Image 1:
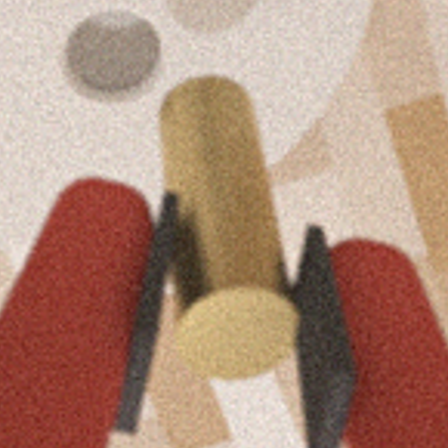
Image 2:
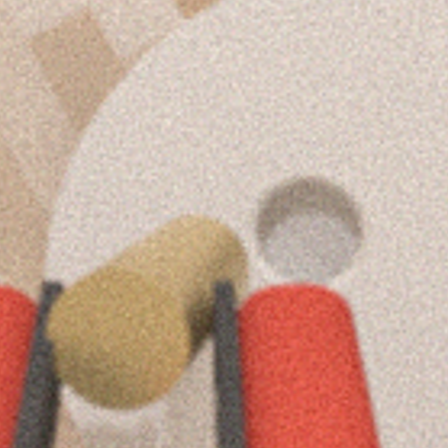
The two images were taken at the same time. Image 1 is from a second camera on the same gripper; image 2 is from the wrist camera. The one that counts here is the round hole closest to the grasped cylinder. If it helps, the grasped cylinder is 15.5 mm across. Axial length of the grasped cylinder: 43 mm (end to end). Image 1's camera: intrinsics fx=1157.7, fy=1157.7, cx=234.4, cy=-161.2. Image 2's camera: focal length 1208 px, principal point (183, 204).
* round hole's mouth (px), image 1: (114, 55)
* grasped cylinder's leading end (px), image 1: (206, 115)
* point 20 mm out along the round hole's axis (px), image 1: (121, 122)
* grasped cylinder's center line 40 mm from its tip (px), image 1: (235, 315)
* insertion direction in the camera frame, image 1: [-0.15, -0.34, 0.93]
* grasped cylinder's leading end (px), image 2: (195, 268)
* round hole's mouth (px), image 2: (306, 235)
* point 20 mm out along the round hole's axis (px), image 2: (288, 268)
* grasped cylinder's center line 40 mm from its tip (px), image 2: (124, 333)
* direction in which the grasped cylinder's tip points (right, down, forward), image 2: [0.20, -0.12, 0.97]
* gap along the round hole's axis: 17.9 mm
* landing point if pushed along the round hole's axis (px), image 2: (220, 239)
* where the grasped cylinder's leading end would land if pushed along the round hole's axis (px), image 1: (193, 56)
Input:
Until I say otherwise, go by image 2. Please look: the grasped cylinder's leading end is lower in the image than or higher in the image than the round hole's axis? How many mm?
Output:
lower, 1.4 mm
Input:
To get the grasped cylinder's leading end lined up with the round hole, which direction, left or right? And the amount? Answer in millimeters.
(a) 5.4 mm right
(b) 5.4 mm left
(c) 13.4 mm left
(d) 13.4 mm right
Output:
d
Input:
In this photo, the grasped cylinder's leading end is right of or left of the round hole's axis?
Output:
left
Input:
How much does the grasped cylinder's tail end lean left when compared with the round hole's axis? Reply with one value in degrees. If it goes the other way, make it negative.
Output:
-1
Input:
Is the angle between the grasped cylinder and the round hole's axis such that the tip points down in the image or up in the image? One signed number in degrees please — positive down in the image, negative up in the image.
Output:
5
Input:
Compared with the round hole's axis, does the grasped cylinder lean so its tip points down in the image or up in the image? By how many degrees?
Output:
down, 5°
